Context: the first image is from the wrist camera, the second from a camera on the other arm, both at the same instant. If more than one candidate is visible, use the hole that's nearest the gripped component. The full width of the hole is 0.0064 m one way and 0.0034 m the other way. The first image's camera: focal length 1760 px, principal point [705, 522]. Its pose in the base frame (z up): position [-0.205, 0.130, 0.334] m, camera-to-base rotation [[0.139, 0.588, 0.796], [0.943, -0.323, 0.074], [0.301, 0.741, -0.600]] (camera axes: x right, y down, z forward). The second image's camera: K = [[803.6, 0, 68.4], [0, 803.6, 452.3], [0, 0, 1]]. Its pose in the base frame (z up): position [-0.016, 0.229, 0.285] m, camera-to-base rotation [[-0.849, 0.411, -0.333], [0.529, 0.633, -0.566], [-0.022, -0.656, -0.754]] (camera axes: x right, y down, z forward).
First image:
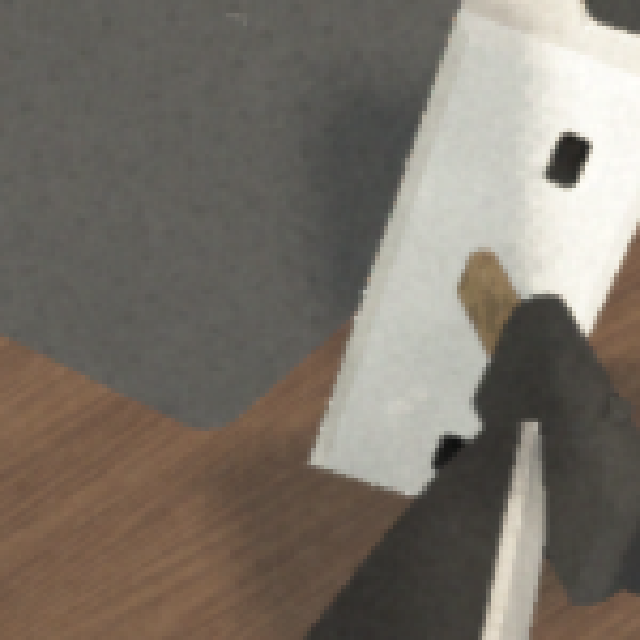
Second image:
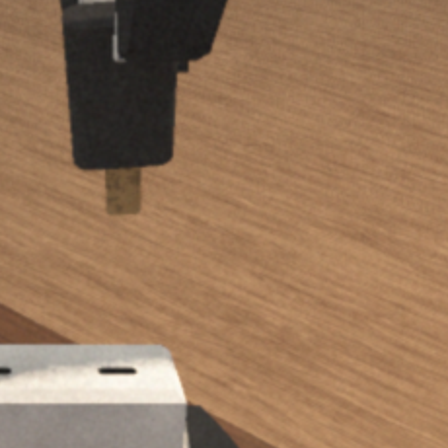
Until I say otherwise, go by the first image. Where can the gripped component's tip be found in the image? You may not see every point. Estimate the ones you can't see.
[474, 272]
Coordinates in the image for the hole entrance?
[568, 160]
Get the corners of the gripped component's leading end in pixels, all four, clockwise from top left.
[470, 249], [497, 249], [478, 293], [452, 294]
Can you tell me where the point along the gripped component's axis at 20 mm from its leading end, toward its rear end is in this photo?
[556, 426]
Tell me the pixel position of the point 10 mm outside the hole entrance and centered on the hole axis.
[559, 209]
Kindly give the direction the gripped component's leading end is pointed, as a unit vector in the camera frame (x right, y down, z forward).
[-0.43, -0.77, 0.47]
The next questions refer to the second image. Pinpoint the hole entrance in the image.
[117, 371]
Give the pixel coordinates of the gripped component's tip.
[123, 209]
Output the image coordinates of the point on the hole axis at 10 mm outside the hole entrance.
[119, 317]
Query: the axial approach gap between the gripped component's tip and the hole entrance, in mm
27
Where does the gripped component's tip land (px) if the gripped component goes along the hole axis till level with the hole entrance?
[119, 357]
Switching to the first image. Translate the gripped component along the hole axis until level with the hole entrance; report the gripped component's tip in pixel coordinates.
[508, 132]
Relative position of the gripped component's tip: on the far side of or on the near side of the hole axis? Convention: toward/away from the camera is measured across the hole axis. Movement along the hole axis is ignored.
near side
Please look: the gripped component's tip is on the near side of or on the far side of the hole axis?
near side
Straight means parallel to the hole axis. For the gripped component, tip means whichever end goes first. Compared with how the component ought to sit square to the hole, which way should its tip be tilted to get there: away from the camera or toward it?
Away from the camera
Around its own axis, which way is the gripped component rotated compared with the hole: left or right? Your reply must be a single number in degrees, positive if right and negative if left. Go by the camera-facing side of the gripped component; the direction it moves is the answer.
0
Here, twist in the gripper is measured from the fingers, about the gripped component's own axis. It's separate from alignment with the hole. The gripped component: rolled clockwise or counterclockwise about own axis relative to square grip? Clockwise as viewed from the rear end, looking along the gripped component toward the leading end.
clockwise
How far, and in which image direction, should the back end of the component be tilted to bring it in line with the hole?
31° to the left
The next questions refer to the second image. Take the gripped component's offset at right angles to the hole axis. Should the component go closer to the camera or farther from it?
Closer
